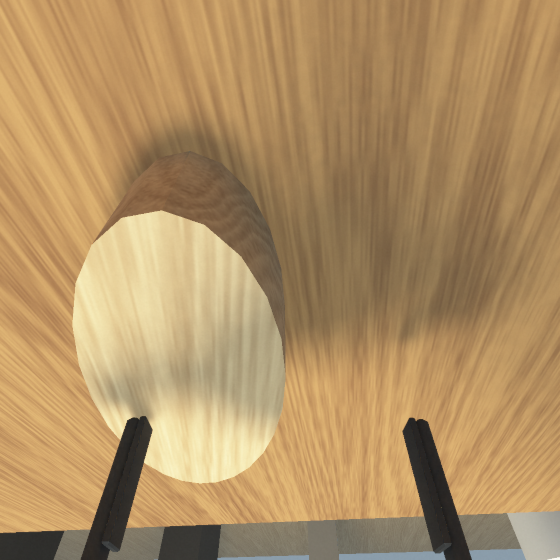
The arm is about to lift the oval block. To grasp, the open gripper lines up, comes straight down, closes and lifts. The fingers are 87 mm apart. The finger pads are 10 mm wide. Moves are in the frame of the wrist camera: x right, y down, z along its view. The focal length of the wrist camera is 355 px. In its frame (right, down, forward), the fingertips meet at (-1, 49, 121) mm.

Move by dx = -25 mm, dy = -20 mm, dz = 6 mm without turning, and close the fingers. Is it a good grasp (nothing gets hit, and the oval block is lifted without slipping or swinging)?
Yes.

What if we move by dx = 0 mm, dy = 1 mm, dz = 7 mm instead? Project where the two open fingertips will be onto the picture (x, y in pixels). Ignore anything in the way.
(156, 417) and (398, 419)
